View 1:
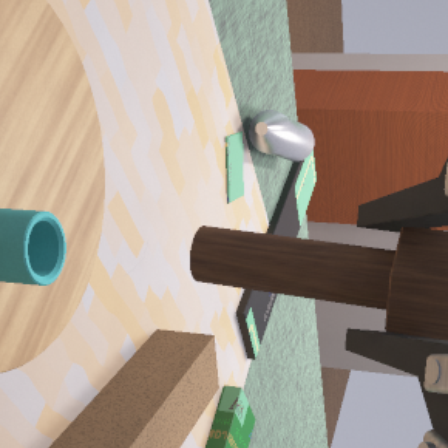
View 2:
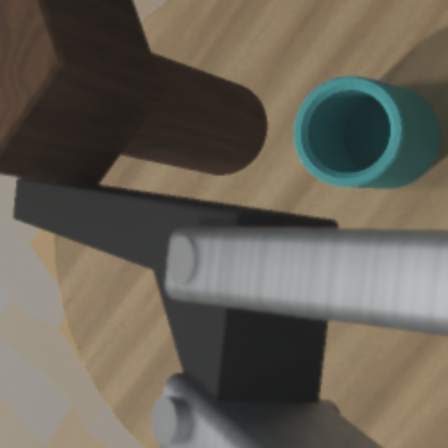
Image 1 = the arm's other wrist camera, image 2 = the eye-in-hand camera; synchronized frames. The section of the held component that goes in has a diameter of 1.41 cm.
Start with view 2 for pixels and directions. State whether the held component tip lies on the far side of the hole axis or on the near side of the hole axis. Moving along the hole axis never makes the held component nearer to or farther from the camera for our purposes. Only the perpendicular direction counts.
far side
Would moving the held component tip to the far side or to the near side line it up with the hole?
near side
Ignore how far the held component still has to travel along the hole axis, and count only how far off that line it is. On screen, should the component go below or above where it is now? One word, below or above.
above
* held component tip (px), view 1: (201, 253)
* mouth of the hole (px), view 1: (46, 248)
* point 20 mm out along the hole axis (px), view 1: (117, 254)
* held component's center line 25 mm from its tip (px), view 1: (296, 267)
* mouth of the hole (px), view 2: (346, 131)
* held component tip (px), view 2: (222, 128)
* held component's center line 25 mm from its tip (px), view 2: (150, 108)
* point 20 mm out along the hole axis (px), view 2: (305, 124)
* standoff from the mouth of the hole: 40.3 mm
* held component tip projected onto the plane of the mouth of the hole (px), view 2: (316, 141)
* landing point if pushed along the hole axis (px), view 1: (58, 242)
